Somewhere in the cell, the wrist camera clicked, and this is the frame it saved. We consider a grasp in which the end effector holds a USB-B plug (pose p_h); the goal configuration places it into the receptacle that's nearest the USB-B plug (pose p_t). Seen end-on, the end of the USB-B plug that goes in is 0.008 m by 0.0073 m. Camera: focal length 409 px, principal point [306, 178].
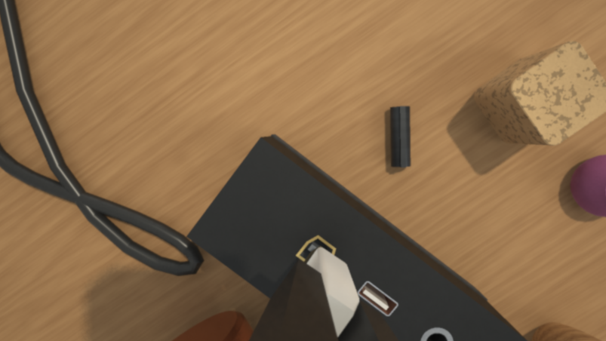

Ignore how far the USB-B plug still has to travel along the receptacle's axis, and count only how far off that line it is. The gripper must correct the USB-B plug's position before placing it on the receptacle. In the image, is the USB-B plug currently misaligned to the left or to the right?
To the right

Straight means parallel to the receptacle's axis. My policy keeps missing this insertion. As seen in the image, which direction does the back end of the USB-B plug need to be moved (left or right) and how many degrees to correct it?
Left, 2 degrees

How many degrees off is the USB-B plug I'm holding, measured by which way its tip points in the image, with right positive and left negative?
-2°

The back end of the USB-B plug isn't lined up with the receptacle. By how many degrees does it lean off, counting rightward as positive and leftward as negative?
+2°

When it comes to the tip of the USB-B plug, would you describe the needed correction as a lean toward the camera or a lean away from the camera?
Toward

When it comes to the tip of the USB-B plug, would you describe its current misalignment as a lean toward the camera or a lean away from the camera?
Away

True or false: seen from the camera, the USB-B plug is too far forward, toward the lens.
False

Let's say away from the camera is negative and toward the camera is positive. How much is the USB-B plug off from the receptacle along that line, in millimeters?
-0.8 mm

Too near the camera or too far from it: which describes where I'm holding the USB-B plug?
Too far from it.
